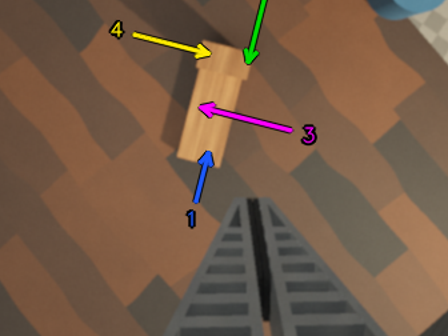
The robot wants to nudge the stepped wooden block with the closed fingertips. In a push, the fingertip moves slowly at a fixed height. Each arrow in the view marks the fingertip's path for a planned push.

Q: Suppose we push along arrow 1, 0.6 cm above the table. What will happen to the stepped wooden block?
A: It slides along with almost no turn.
